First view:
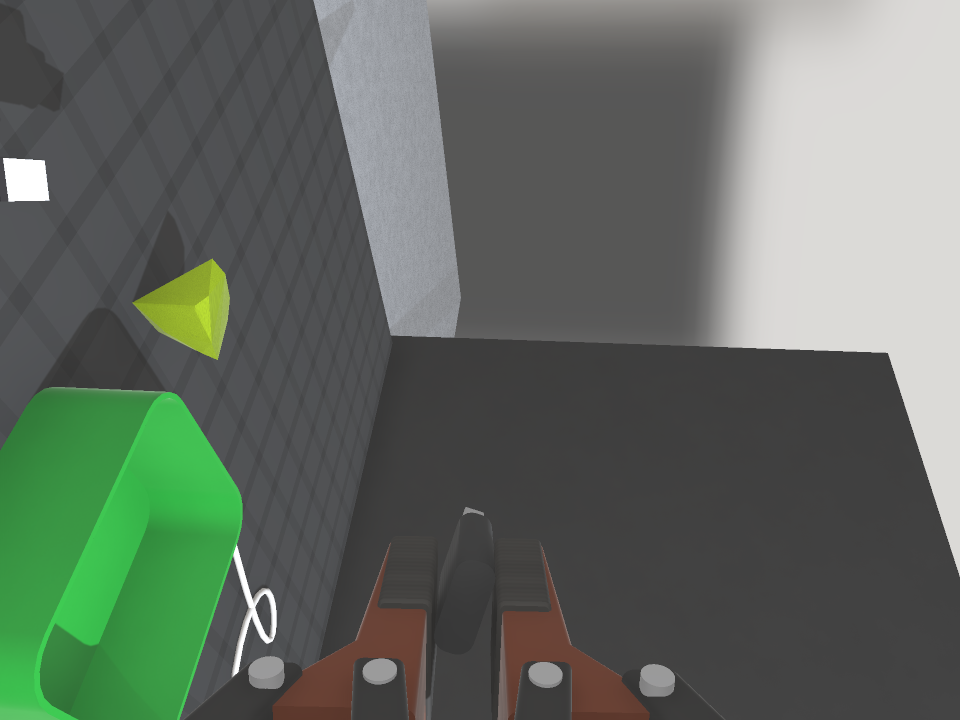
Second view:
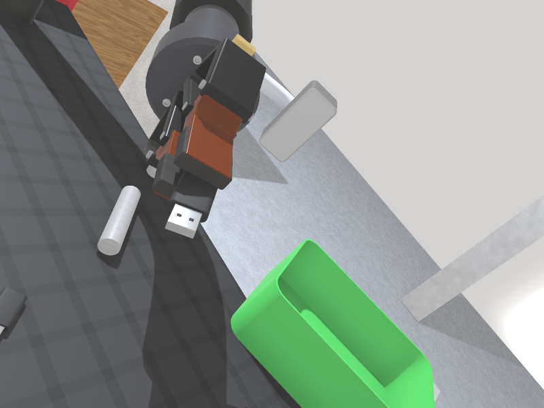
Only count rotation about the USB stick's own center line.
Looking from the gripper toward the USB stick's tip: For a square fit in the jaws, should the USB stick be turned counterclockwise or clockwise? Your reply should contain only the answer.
Counterclockwise
